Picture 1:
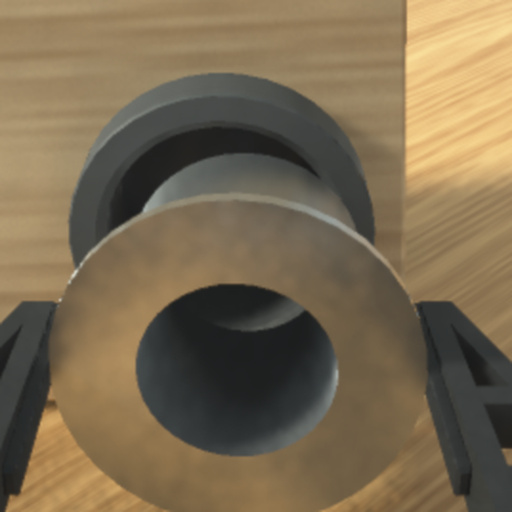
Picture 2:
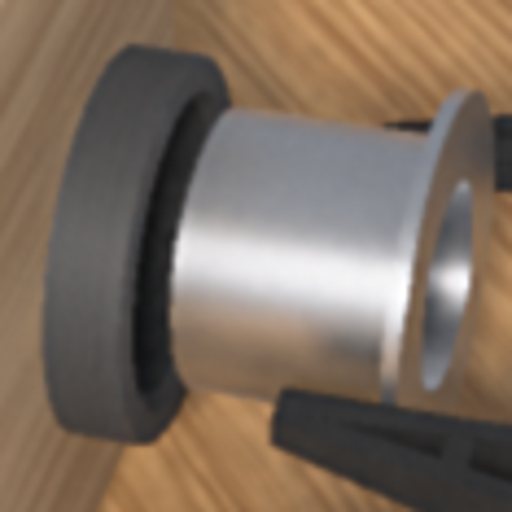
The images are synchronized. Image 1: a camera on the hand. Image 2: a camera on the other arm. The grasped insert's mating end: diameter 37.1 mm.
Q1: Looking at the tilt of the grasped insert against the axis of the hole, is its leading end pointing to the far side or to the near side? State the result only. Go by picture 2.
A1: far side
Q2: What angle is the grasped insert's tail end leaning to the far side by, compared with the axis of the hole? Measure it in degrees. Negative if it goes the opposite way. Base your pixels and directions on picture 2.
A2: -2
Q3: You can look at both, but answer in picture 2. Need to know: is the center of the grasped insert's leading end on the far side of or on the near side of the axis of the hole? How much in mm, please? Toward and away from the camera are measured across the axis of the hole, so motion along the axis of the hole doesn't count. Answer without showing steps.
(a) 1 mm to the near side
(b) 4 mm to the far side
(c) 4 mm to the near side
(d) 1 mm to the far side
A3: b
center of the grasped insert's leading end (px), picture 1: (245, 259)
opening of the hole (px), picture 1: (221, 238)
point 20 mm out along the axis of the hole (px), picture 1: (216, 306)
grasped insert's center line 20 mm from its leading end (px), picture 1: (239, 328)
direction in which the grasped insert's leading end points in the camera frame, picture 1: [0.05, -0.32, 0.95]
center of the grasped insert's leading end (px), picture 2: (218, 247)
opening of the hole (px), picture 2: (180, 251)
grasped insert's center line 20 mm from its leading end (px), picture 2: (368, 273)
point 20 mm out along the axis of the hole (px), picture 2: (333, 276)
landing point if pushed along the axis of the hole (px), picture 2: (190, 243)
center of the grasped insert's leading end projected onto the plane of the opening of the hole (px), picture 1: (245, 247)
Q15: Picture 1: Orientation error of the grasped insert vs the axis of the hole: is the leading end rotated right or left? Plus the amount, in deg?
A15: 2° right
